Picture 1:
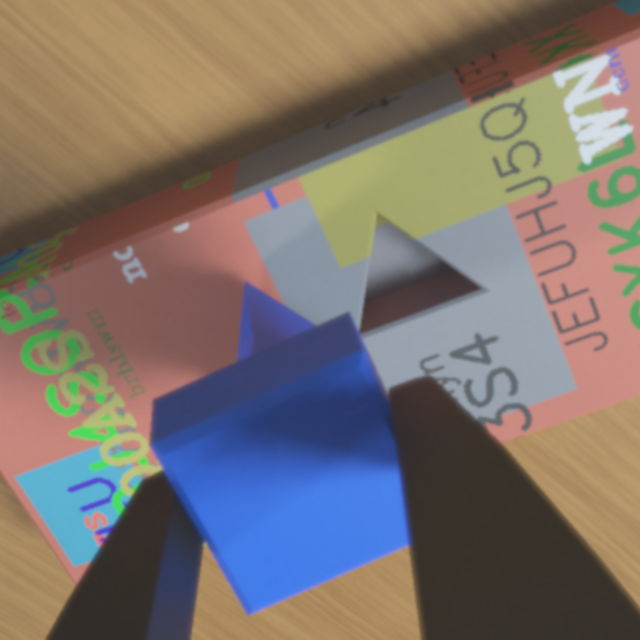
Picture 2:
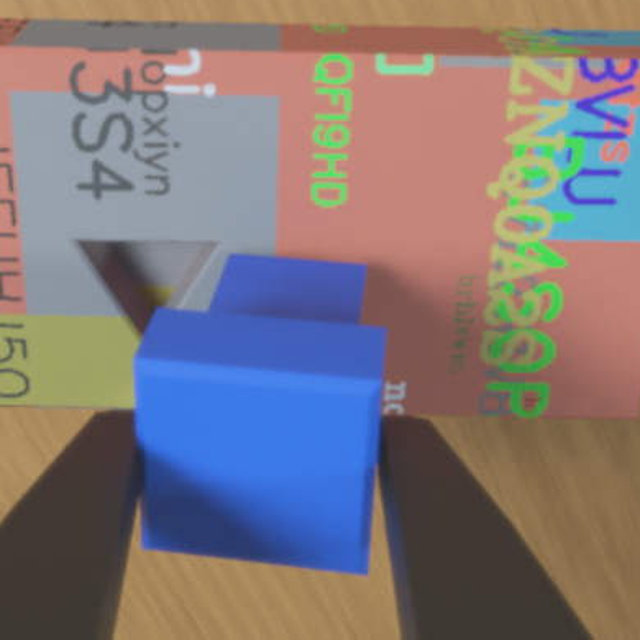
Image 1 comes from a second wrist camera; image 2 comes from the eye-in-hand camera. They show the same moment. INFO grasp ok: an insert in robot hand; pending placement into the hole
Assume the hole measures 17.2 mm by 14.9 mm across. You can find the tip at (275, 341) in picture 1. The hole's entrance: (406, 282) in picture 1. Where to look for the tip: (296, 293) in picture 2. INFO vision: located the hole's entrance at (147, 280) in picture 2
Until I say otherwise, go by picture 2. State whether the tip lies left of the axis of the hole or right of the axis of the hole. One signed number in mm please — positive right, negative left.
+18.0
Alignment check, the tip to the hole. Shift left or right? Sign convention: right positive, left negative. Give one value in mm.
-18.0
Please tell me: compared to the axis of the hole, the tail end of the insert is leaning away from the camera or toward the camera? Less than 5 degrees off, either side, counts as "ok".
ok
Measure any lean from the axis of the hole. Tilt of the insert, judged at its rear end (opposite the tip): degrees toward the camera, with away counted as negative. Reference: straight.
-2°
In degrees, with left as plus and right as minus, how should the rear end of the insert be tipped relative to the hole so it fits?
-7°
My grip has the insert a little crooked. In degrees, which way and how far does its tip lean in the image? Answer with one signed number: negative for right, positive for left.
-7°
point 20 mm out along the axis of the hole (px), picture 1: (422, 364)
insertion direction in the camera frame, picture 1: [0.01, -0.39, 0.92]
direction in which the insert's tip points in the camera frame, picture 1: [-0.10, -0.31, 0.94]
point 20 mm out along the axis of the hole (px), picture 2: (126, 368)
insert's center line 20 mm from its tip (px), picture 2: (273, 389)
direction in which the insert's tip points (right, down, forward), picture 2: [0.15, -0.41, 0.90]
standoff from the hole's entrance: 2.6 mm
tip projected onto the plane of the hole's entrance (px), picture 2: (295, 283)
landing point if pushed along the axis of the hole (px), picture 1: (276, 331)
